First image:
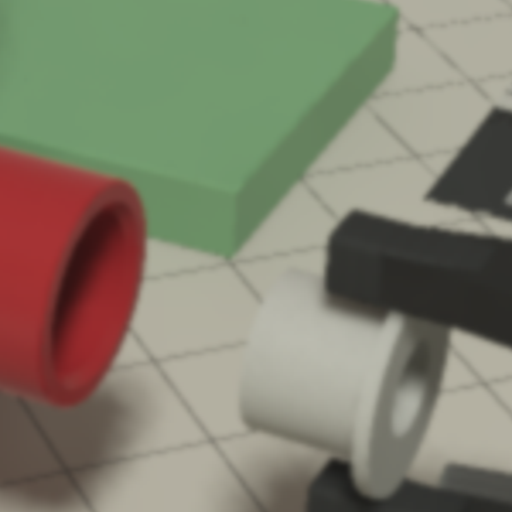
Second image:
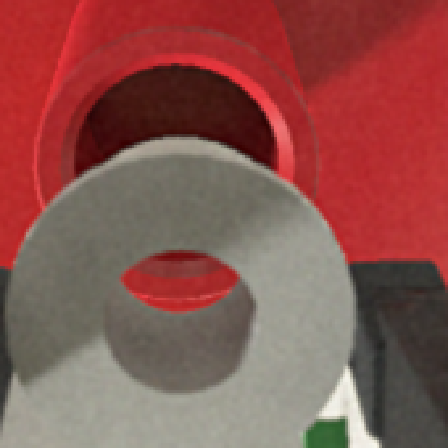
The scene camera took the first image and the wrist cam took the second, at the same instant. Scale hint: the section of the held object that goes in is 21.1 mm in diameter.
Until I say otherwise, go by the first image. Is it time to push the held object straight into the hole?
Yes. It's lined up and straight, so push it straight in.
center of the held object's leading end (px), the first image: [273, 348]
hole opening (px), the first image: [96, 295]
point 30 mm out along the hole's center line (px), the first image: [309, 356]
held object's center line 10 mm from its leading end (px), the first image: [346, 369]
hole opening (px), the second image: [177, 168]
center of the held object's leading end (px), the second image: [179, 248]
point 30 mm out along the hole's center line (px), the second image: [177, 263]
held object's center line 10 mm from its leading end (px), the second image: [180, 285]
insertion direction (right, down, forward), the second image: [-0.03, -0.33, 0.94]
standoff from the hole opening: 25.2 mm
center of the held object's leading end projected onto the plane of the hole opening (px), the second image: [179, 171]
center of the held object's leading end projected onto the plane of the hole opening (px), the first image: [95, 297]
